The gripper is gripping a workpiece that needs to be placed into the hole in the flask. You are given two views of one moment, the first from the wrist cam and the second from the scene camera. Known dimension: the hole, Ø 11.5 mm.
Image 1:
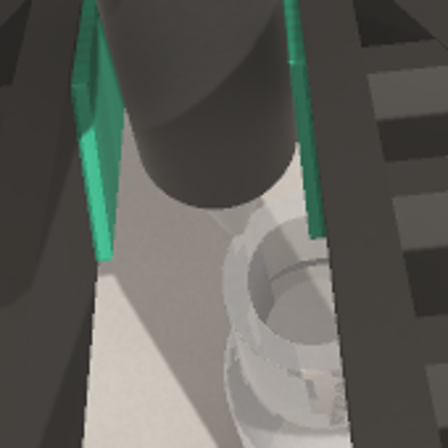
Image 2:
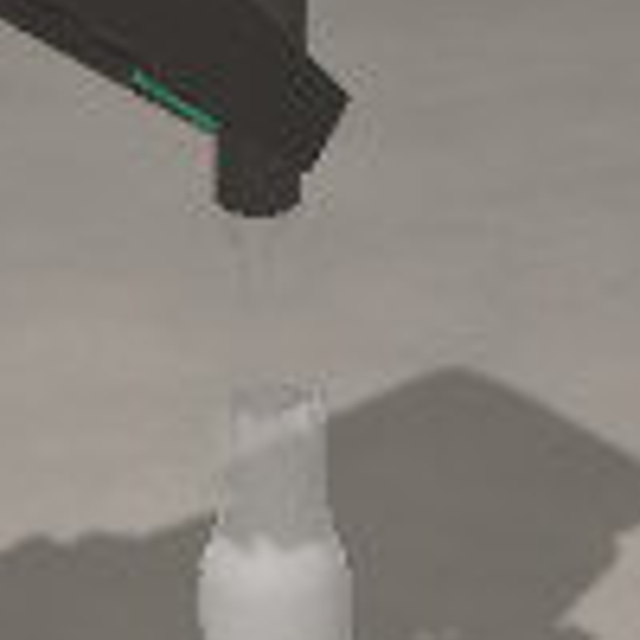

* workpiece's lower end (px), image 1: (235, 225)
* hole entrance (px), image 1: (311, 279)
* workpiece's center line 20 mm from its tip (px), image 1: (215, 121)
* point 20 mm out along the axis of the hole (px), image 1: (295, 196)
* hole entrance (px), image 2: (270, 396)
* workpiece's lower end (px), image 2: (254, 317)
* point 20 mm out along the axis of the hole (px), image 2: (266, 268)
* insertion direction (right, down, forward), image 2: [-0.01, 0.96, 0.29]
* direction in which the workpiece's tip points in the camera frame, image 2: [-0.06, 0.96, 0.27]
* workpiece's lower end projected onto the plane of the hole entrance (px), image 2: (255, 382)
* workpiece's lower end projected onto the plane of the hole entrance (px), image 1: (246, 266)
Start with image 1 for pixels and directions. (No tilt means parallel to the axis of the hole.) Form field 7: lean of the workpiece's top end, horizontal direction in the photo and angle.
Right, 2°
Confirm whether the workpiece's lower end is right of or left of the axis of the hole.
left
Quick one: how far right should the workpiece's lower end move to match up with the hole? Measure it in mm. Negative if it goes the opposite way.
5.4
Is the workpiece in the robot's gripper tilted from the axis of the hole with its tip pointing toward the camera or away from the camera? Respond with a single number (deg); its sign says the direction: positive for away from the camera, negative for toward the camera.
-2
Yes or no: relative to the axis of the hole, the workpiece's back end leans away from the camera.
yes
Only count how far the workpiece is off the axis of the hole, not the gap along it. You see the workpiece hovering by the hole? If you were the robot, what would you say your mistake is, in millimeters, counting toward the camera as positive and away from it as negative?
-2.5 mm
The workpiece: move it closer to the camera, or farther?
Closer
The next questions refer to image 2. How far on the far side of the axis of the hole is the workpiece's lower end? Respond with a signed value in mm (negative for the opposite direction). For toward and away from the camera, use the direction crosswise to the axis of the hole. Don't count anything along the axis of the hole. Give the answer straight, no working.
5.6
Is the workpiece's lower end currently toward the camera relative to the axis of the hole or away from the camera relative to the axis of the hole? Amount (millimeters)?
5.6 mm away
